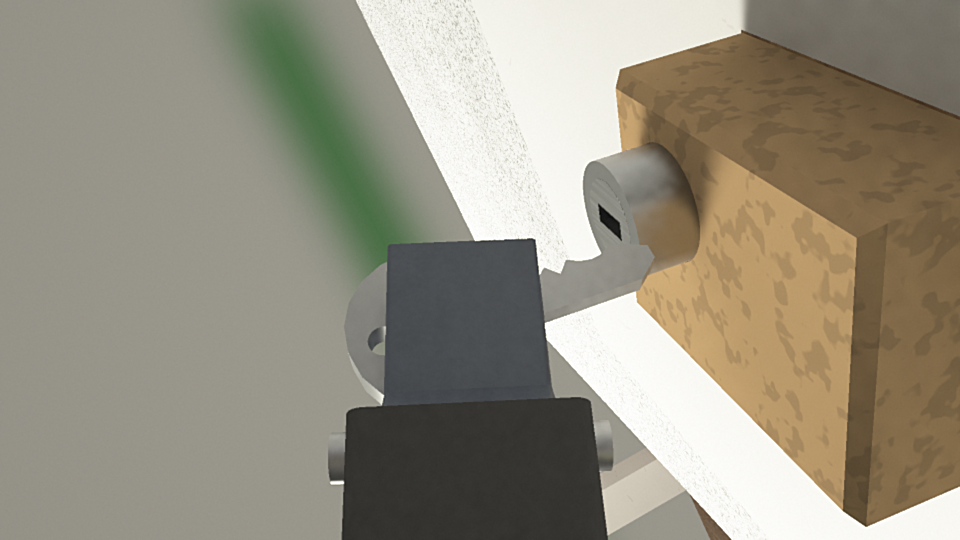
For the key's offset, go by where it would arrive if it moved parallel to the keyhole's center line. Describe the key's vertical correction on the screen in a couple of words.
Move it up
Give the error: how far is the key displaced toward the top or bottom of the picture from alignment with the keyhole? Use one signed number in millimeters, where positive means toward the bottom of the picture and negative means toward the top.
+6.3 mm
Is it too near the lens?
Yes
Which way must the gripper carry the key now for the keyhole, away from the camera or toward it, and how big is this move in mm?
Away from the camera, 10.3 mm.
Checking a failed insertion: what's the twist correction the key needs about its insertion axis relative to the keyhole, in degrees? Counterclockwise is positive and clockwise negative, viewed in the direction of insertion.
27°
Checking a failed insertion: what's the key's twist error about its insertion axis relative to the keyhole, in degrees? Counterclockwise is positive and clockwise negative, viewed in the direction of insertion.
-27°
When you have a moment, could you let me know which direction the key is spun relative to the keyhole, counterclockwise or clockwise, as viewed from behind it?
Clockwise
